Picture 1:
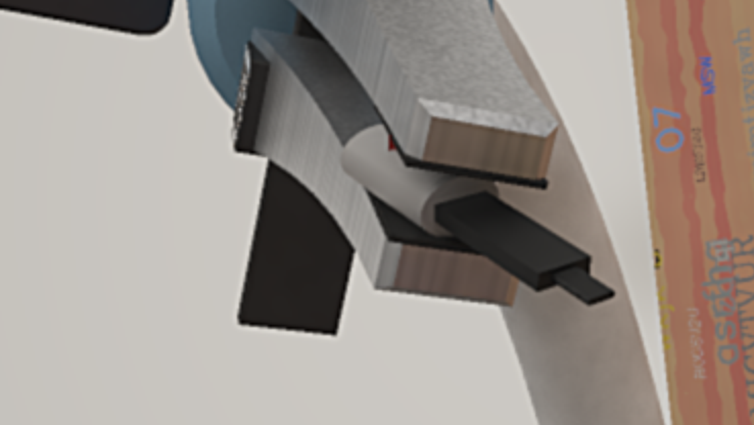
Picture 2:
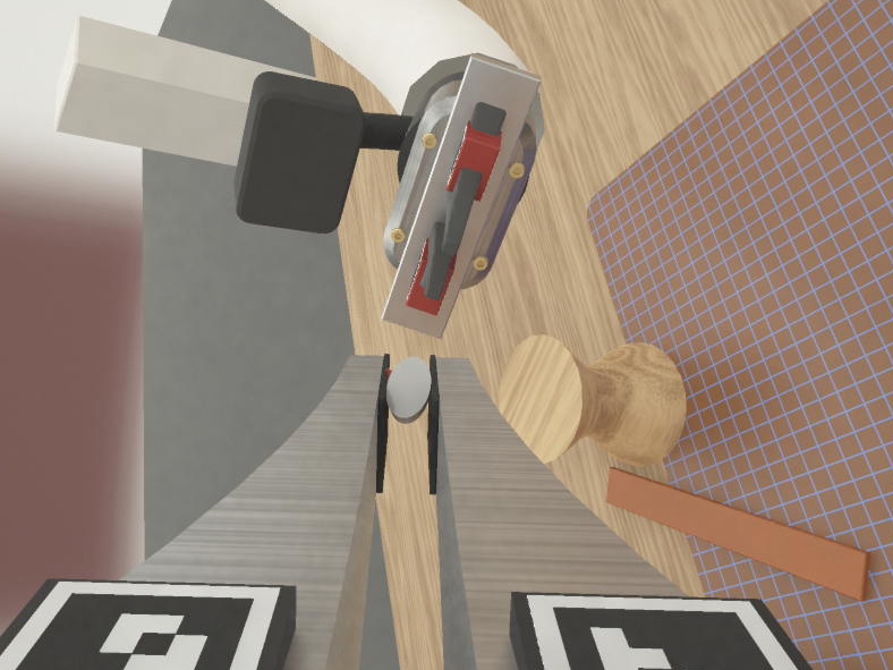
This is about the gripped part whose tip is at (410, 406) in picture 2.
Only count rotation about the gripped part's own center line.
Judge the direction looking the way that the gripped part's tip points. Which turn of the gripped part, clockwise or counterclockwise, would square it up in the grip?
Counterclockwise

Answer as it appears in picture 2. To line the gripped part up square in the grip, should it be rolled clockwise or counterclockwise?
Counterclockwise

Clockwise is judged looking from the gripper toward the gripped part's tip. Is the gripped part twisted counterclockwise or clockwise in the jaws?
Clockwise

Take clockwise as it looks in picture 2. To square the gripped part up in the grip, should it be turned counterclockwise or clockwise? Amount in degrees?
15° counterclockwise
